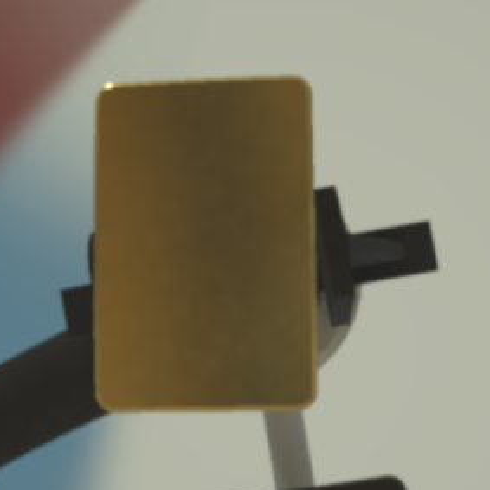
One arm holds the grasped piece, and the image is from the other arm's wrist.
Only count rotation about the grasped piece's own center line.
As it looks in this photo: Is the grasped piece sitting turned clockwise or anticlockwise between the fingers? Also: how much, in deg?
9 degrees clockwise
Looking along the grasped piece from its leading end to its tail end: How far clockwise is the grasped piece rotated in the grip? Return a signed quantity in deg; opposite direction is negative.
+9
